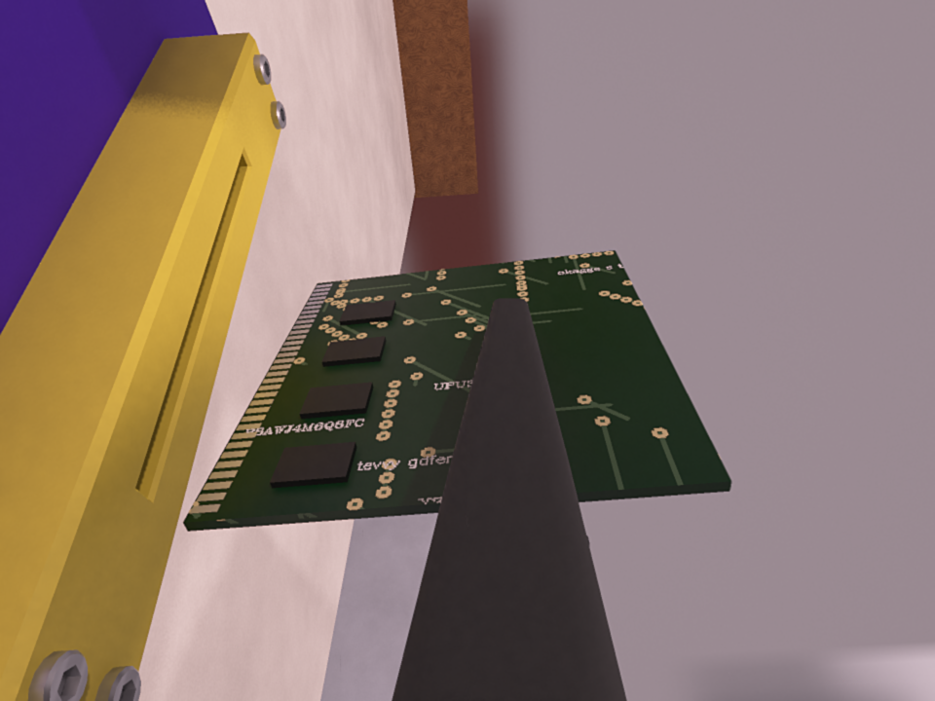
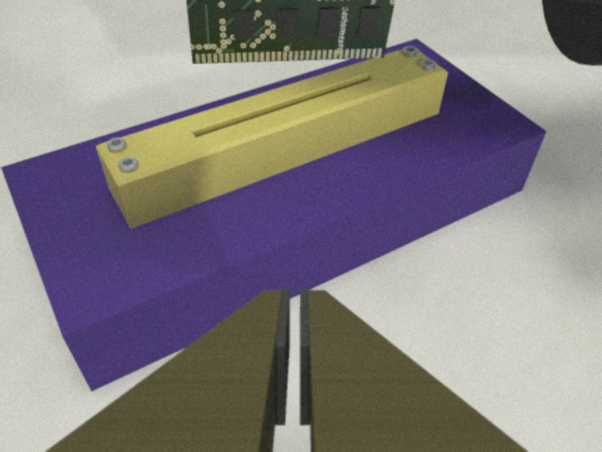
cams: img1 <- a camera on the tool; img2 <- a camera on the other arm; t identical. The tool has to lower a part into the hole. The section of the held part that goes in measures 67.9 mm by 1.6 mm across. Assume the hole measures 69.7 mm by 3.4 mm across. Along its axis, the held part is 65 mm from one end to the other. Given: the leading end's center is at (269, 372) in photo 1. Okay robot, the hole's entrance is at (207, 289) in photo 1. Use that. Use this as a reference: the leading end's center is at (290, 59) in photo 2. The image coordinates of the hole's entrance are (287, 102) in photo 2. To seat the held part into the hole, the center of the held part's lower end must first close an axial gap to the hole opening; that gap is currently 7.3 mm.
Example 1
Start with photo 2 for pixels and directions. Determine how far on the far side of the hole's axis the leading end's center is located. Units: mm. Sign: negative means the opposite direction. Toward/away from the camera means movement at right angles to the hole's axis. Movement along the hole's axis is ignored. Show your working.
Photo 2: leading end at (290, 59), hole at (287, 102)
Photo 1: leading end at (269, 372), hole at (207, 289)
Let g be the gap along the axis, d the offset away from photo 2's camera, and s the offset to the right in photo 2
s ≈ 0.8 mm
In photo 2 it looks 14.7 mm out along the axis: 0.82 g + 0.57 d = 14.7
In photo 1 it looks 14.8 mm across the axis (down is positive): 0.96 d + 0.28 s = 14.8
Solving: g = 7.4 mm, d = 15.2 mm
Final answer: +15.2
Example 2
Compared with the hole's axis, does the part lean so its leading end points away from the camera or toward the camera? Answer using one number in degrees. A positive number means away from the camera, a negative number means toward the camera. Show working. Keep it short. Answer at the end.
If it were straight, the part would be seen about 59° from end-on
It's seen about 56° from end-on
Its tail end leans 59 - 56 = 3° toward the camera, so its leading end points away from the camera
Final answer: +3
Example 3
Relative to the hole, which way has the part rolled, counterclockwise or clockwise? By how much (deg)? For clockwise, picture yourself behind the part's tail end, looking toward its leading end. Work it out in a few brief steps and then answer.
Across its leading end, its midline runs from (196, 63) to (379, 57)
Matched to the hole, that would run from (204, 84) to (366, 38)
So it's rolled about 22° clockwise
Final answer: 22° clockwise
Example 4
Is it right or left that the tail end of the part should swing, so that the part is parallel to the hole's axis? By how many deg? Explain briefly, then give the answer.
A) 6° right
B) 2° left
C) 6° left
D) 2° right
Leading end at (290, 59)
20 mm back along its center line: (292, 6)
If it were straight, that would be at (290, 4)
The difference has a component of 2.6 px right
At about 3.07 px/mm, that's 2.6 / 3.07 = 0.8 mm
Its tail end leans asin(0.8 / 20) = 2° that way, so its leading end points left
Final answer: B
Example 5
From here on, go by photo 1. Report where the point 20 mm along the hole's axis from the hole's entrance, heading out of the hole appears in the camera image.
(329, 281)
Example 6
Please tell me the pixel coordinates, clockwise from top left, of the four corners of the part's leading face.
(314, 285), (316, 292), (190, 523), (185, 514)
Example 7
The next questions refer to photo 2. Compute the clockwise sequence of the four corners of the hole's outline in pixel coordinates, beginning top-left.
(191, 130), (368, 73), (373, 77), (195, 136)
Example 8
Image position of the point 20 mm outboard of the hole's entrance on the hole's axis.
(287, 49)
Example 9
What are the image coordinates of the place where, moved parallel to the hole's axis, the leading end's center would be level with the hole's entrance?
(290, 78)
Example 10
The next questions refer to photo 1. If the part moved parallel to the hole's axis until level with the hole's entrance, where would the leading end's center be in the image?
(227, 374)
